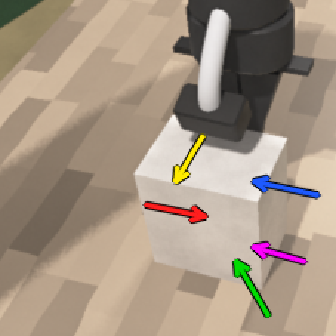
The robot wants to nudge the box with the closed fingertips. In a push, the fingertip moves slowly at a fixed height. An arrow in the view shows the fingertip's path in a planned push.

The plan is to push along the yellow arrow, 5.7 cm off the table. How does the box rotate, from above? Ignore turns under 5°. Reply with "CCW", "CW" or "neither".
CCW
